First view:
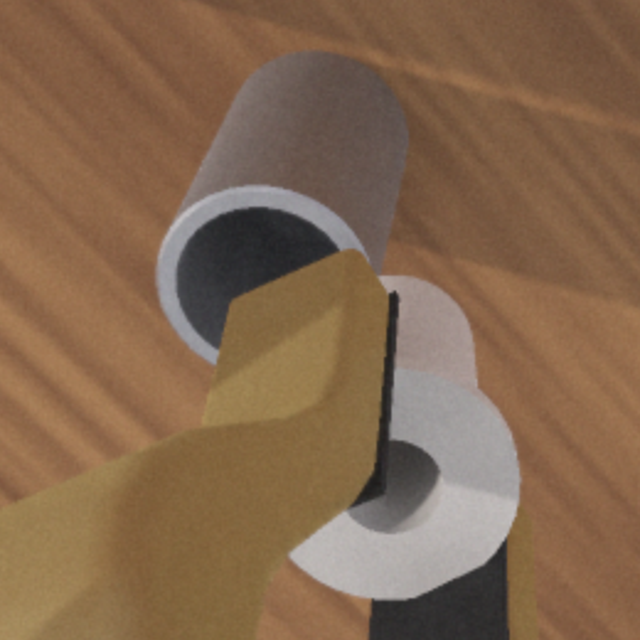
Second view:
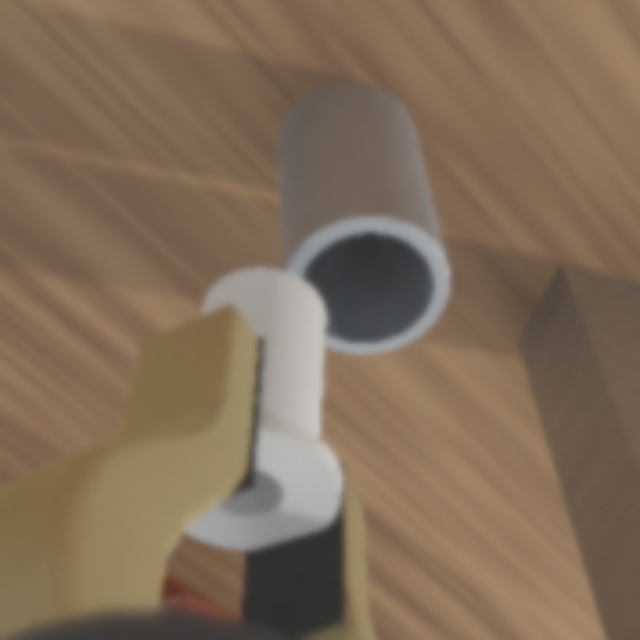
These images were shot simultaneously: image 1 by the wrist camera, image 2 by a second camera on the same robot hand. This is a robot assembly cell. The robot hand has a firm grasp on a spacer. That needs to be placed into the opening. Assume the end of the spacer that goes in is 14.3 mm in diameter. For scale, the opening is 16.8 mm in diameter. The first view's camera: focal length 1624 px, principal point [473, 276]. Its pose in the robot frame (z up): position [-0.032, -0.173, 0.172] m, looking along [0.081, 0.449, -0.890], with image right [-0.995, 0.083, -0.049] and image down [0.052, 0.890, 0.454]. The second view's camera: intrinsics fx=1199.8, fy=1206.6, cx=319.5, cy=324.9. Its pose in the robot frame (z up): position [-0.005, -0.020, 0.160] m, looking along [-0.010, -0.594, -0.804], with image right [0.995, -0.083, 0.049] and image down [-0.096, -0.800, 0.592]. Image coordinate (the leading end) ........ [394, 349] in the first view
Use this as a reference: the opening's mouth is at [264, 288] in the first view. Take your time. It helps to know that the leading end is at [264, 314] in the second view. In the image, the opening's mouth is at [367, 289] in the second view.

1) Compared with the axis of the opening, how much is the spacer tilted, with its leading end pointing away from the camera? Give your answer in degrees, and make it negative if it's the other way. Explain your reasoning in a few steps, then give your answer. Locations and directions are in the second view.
Leading end at [264, 314]
20 mm back along its center line: [250, 443]
If it were straight, that would be at [266, 427]
The difference has a component of 16.4 px further from the camera
At about 7.22 px/mm, that's 16.4 / 7.22 = 2.3 mm
Its back end leans asin(2.3 / 20) = 7° that way, so its leading end points nearer to the camera
Answer: -7

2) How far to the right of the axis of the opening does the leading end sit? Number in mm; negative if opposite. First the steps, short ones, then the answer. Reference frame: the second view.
Leading end at [264, 314], opening at [367, 289]
Gap along the axis ≈ 7.4 mm
Pushed straight in, it lands at [263, 279]
Its miss has a component of 102.6 px to the left
Scale that way ≈ 8.11 px/mm
Offset = 102.6 / 8.11 = 12.7 mm
Answer: -12.7

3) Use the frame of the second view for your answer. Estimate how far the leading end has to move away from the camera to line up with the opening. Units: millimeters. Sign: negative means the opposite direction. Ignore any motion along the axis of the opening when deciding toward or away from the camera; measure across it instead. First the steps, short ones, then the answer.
The second view: leading end at [264, 314], opening at [367, 289]
The first view: leading end at [394, 349], opening at [264, 288]
Let g be the gap along the axis, d the offset away from the second view's camera, and s the offset to the right in the second view
s ≈ -12.7 mm
In the second view it looks 1.2 mm out along the axis: 0.57 g + 0.82 d + 0.06 s = 1.2
In the first view it looks 1.4 mm out along the axis: 0.49 g - 0.8 d + 0.36 s = 1.4
Solving: g = 7.5 mm, d = -2.8 mm
Answer: 2.8

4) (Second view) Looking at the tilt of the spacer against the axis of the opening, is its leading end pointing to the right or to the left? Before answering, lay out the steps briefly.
Leading end at [264, 314]
20 mm back along its center line: [250, 443]
If it were straight, that would be at [266, 427]
The difference has a component of 17.8 px to the left
At about 9.53 px/mm, that's 17.8 / 9.53 = 1.9 mm
Its back end leans asin(1.9 / 20) = 5° that way, so its leading end points to the right
Answer: right

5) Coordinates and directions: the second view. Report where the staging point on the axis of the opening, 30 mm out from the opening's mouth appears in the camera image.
[390, 455]

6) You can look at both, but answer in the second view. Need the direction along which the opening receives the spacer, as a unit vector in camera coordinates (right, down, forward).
[-0.05, -0.59, 0.80]

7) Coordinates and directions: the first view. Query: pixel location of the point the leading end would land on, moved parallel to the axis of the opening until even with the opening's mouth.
[401, 310]
